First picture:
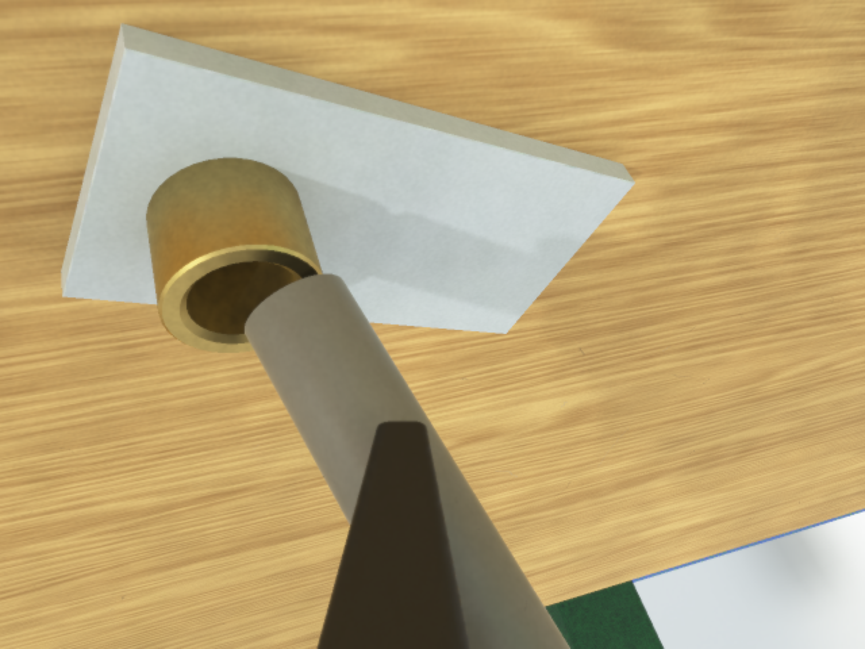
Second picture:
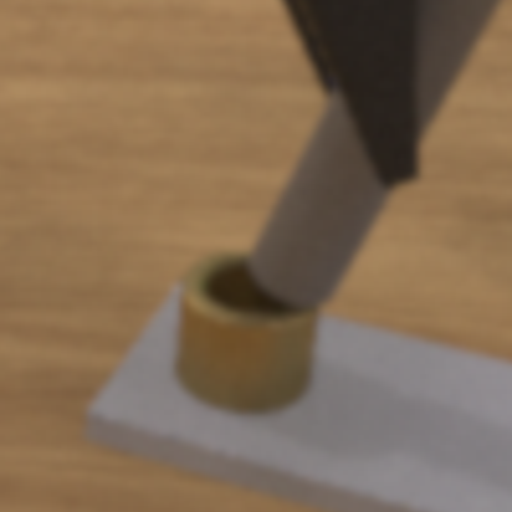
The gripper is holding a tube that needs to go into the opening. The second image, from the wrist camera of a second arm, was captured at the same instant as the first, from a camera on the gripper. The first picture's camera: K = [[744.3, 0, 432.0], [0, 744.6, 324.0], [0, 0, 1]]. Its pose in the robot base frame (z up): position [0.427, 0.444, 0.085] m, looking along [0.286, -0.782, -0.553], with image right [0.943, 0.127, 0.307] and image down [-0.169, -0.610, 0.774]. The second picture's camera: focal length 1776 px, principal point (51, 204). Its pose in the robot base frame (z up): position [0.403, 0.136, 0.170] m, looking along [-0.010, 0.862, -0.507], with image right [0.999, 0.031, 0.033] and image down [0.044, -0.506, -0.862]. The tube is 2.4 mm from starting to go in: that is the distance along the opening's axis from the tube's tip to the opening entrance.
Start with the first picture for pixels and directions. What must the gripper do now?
Tilt the tube's tail end 14.1° left and 12.0° to the near side, pivoting on its tip. Shift the tube 6 mm left. Then guide it straight in.
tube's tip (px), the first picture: (295, 308)
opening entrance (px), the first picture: (245, 304)
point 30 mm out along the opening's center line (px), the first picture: (292, 515)
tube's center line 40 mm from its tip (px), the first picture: (457, 586)
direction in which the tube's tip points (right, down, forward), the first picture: [-0.52, -0.80, 0.31]
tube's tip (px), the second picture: (292, 272)
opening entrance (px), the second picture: (251, 285)
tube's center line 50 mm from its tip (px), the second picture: (431, 15)
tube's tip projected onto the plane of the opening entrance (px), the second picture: (291, 285)
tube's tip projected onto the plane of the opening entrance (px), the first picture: (292, 294)

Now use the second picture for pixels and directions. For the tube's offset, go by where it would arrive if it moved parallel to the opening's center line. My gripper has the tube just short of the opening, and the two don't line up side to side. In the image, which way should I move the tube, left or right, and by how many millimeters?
Left, 6 mm

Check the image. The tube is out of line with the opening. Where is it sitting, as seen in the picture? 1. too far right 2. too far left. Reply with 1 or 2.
1

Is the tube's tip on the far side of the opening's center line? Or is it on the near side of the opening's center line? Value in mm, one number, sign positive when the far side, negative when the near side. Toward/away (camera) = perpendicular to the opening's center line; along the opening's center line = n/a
1
